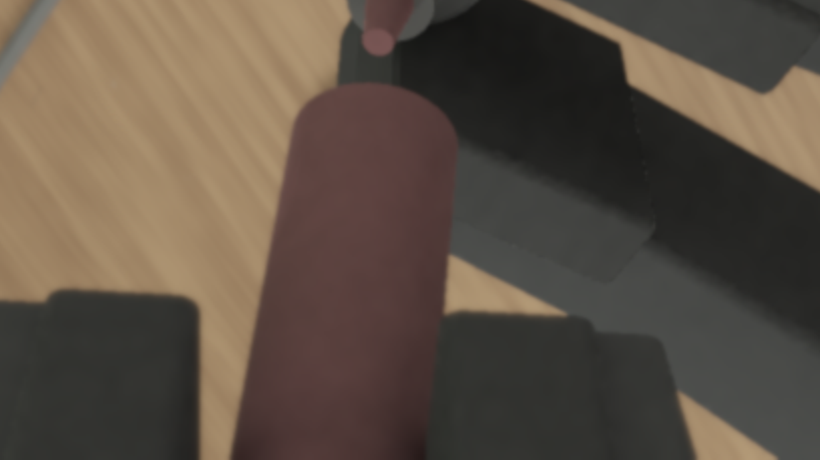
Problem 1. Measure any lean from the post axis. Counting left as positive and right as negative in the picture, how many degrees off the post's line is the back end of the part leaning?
-5.9°
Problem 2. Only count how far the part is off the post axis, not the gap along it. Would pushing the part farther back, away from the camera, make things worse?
Yes
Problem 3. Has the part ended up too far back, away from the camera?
Yes
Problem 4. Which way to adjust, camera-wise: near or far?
Near.
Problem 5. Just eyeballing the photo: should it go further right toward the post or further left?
It should go further left.
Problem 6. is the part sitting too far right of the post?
yes
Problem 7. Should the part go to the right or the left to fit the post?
It should go to the left.
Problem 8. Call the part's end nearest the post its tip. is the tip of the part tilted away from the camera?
no
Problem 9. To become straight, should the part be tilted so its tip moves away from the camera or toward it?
It should be tilted so its tip moves away from the camera.
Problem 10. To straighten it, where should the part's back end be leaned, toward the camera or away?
It should be leaned toward the camera.
